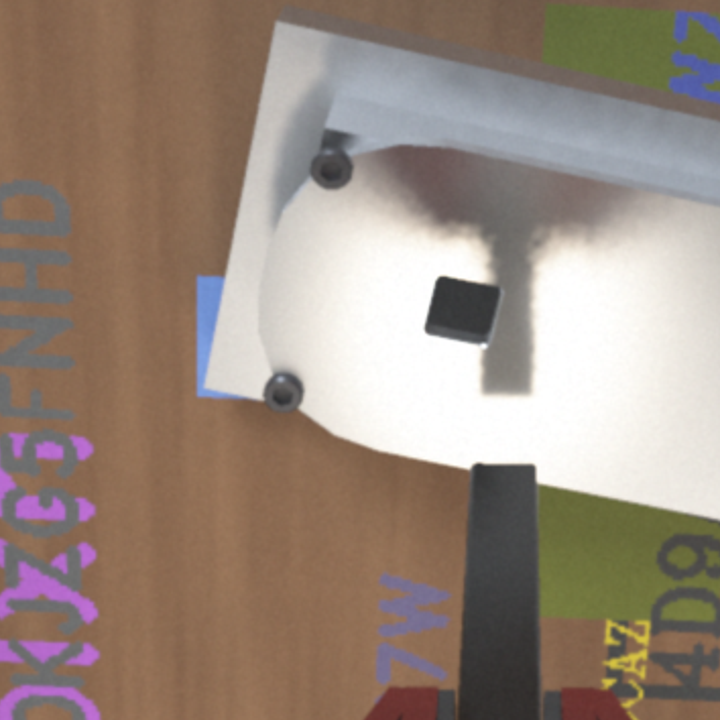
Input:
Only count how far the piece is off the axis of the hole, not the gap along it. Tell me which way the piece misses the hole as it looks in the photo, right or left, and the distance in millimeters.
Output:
Right, 5.7 millimeters
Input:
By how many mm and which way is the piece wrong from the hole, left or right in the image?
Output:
5.7 mm right
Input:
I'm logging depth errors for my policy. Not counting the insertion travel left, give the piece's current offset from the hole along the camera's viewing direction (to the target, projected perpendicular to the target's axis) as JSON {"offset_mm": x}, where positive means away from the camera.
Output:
{"offset_mm": 15.3}
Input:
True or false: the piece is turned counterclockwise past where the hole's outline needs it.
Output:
True
